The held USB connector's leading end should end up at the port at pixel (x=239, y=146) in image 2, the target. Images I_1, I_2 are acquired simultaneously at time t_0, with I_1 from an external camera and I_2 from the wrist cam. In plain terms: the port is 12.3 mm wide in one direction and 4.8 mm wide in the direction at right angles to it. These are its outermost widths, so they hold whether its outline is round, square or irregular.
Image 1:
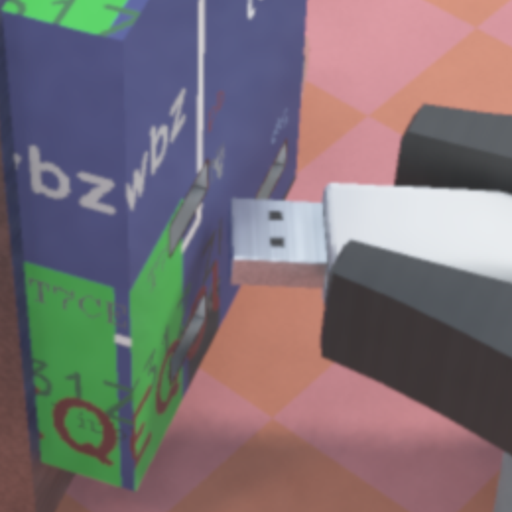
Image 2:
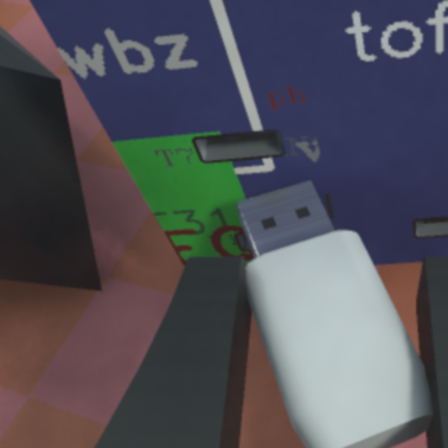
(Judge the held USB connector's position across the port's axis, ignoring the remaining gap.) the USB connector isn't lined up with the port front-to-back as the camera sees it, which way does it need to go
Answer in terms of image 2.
forward, toward the camera
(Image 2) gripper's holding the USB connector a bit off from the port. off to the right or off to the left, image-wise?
to the right
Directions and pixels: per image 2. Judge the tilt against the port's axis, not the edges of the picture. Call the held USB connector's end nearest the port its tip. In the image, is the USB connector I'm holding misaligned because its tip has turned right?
No
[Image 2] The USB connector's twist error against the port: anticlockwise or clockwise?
The twist error is clockwise.
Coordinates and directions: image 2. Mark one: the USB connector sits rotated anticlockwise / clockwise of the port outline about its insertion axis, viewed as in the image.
clockwise
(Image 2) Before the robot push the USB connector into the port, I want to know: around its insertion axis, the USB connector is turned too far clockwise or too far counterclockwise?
Too far clockwise
